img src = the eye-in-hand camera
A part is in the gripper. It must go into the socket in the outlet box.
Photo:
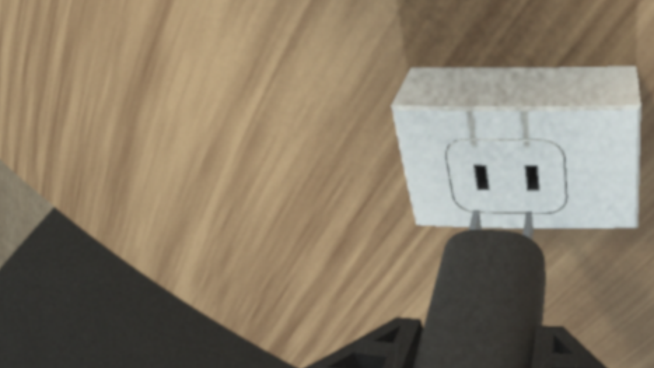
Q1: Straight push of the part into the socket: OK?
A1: Not yet. Shift the part 1 mm left and 6 mm toward the camera. Then guide it straight in.
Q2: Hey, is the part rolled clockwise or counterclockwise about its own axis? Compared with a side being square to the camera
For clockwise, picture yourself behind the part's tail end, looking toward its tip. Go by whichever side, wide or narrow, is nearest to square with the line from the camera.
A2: Counterclockwise
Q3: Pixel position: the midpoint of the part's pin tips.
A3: [503, 219]
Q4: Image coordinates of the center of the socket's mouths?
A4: [506, 178]
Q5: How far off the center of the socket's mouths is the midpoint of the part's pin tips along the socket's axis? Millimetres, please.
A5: 9 mm
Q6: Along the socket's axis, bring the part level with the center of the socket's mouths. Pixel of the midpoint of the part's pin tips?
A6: [507, 196]
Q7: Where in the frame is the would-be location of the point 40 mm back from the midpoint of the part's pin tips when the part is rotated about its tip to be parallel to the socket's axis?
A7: [481, 349]
